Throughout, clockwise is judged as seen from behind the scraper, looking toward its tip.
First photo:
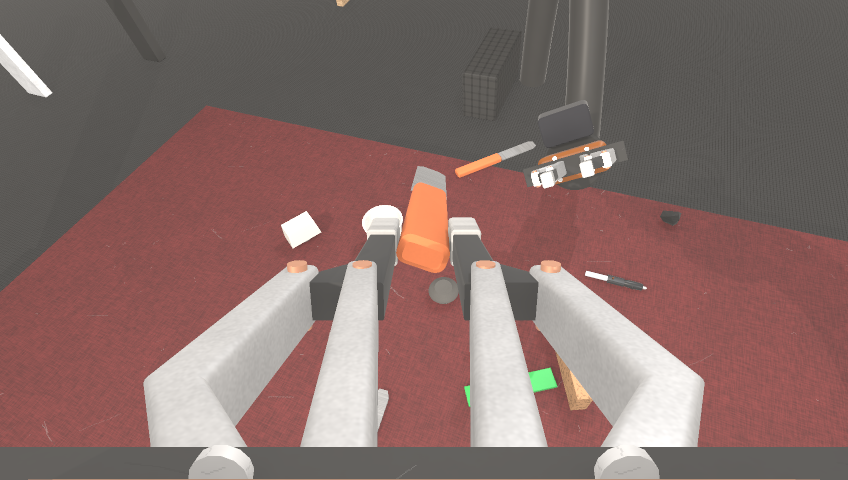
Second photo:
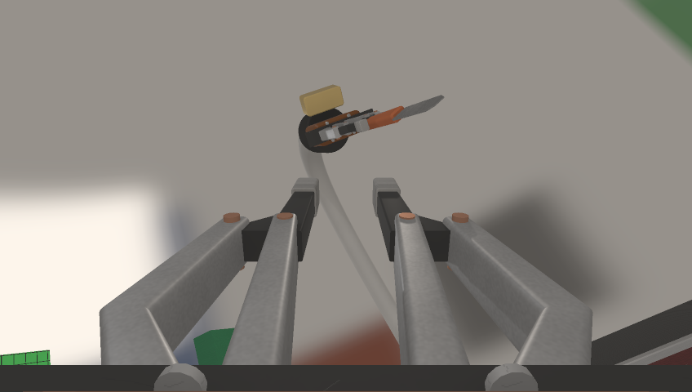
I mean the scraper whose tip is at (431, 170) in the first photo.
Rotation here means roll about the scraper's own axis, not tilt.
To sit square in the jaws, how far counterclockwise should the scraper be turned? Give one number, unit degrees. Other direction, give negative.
19
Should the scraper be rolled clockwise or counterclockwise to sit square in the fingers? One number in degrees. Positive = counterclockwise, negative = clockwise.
19
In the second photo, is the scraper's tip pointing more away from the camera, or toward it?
toward
